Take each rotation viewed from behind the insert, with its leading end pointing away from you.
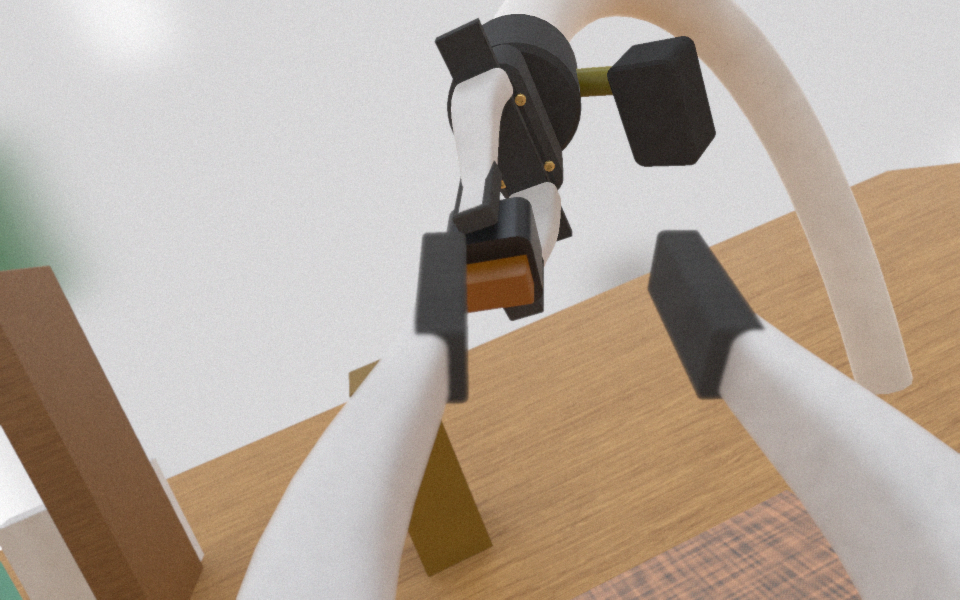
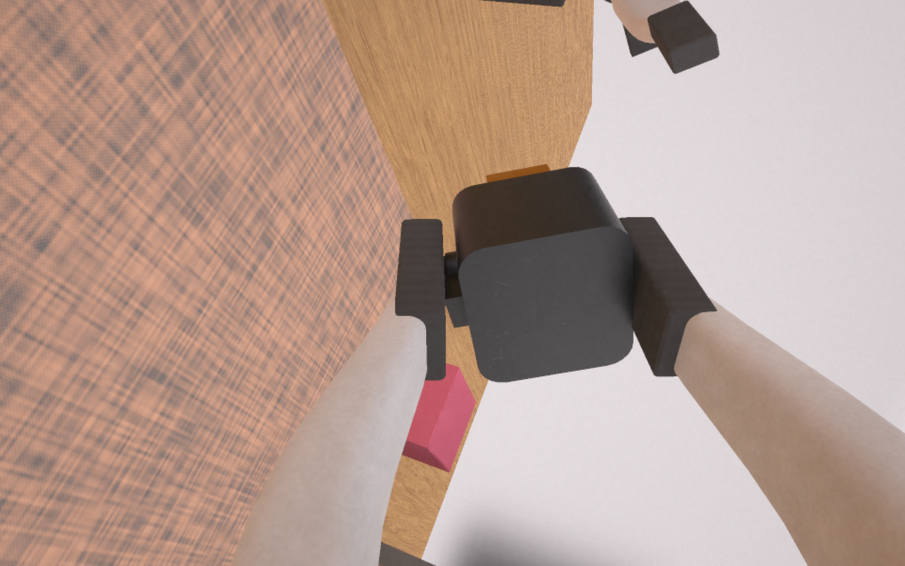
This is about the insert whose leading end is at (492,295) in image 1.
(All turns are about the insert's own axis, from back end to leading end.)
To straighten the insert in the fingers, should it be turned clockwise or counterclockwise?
Clockwise
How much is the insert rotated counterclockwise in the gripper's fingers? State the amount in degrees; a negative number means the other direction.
10.7
